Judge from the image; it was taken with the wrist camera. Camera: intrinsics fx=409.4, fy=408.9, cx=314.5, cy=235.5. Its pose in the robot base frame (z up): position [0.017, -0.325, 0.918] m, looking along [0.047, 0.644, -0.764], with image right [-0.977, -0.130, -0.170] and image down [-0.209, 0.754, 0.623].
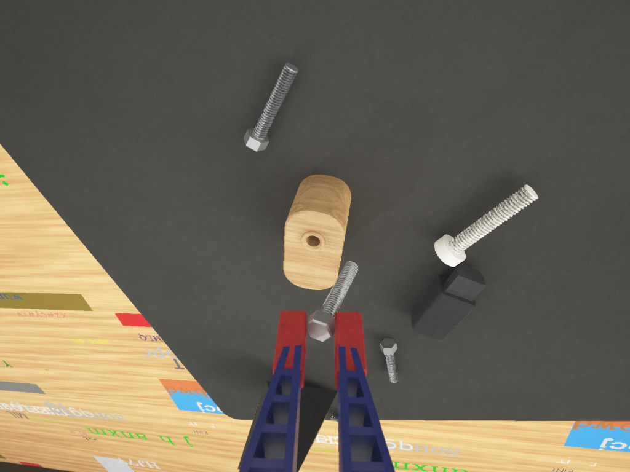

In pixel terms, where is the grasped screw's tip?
(351, 266)
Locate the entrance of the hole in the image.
(312, 242)
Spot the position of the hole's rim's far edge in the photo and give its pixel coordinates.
(311, 247)
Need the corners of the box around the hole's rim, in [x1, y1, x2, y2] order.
[305, 237, 319, 247]
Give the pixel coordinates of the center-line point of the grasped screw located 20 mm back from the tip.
(336, 295)
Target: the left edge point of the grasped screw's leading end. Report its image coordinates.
(345, 264)
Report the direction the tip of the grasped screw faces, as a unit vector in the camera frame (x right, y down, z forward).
[0.37, -0.51, 0.78]
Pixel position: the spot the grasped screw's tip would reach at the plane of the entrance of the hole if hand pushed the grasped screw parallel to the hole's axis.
(353, 254)
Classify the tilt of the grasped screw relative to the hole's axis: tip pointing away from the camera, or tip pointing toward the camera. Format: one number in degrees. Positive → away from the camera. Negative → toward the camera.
4
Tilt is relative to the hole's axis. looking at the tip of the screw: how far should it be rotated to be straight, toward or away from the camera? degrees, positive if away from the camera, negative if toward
-4°
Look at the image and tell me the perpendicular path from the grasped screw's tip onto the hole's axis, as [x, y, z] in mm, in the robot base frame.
[18.7, -1.7, 0.0]
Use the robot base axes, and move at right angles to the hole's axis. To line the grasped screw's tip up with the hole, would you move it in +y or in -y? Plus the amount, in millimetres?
-y, 2 mm
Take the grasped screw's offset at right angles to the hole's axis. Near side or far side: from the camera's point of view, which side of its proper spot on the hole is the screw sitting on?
Far side
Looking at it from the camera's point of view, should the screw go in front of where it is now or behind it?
front
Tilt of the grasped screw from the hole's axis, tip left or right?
Right
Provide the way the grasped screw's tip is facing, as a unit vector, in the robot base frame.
[-0.22, 0.07, -0.97]
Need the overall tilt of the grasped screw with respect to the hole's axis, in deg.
13°
